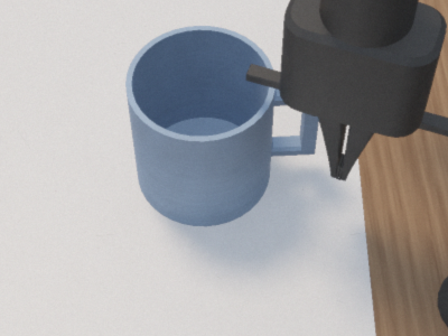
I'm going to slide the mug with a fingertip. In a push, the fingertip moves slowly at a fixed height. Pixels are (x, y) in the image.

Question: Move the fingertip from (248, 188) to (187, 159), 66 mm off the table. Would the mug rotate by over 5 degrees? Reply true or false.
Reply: true
